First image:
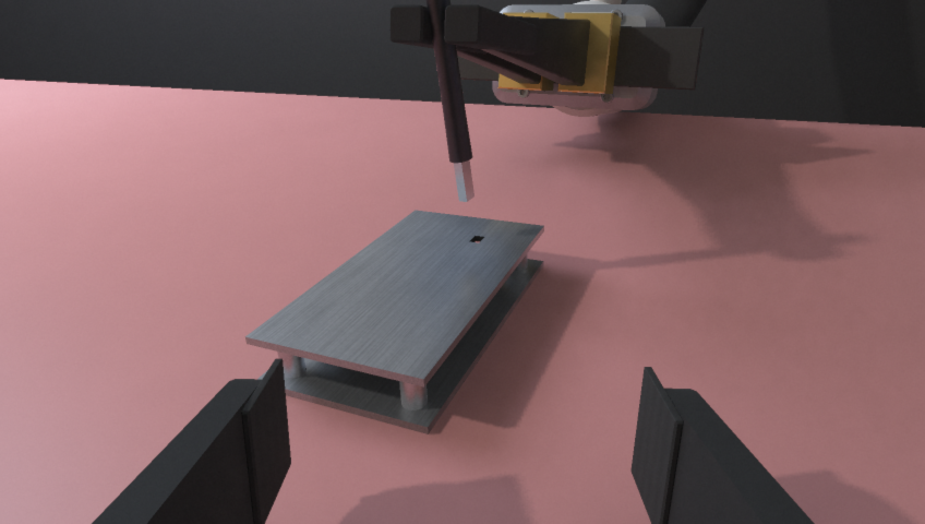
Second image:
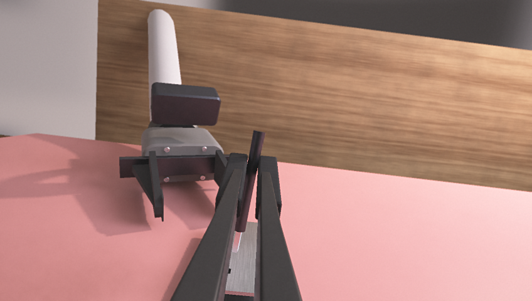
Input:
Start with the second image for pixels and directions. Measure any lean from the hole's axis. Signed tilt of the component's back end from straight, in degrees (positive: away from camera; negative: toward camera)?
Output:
+2.7°
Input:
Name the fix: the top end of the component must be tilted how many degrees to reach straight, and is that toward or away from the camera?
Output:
2.7 degrees toward the camera
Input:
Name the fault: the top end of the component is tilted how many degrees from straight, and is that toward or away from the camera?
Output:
2.7 degrees away from the camera
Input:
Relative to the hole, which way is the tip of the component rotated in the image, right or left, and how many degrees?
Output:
Left, 5.0 degrees
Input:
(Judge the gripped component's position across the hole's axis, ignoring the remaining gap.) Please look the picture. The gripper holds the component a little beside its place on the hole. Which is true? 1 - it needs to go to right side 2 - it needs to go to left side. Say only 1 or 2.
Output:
2
